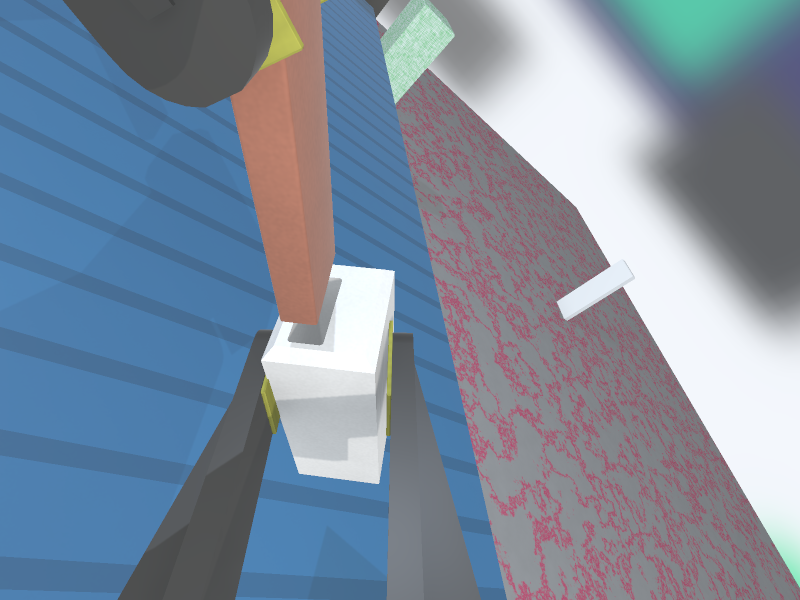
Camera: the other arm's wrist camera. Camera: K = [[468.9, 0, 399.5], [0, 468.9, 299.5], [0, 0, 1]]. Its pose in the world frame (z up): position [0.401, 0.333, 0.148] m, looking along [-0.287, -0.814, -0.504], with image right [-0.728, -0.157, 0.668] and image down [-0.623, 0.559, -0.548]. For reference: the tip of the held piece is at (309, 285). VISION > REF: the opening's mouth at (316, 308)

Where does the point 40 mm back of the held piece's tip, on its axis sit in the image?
(283, 84)
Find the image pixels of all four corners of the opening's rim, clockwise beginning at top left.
(311, 275), (342, 278), (322, 345), (286, 341)
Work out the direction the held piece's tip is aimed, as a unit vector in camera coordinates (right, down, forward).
[-0.07, 0.62, 0.78]
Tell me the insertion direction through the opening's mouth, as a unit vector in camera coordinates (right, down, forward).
[-0.02, 0.68, 0.73]
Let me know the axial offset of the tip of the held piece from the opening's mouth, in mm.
8.8 mm
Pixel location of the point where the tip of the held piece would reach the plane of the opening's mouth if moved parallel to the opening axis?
(314, 315)
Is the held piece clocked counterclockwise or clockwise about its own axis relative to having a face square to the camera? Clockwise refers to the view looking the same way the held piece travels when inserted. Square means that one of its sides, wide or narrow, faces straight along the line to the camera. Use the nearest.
clockwise
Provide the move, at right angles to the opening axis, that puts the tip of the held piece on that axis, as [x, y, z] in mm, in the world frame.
[0.5, -2.1, 0.2]
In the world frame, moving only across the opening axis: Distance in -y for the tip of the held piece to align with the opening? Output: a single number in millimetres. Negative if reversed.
2.1
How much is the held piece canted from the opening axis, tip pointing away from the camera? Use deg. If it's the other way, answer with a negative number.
5
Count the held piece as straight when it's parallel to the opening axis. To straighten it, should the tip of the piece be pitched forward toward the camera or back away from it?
The tip should be pitched forward toward the camera.
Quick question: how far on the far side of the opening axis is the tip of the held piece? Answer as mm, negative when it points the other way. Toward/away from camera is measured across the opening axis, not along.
-2.1
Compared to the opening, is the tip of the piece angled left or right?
Left.
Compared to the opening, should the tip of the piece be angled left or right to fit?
Right.
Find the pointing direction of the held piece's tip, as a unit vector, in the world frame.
[-0.56, -0.28, -0.78]
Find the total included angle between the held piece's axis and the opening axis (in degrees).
5°
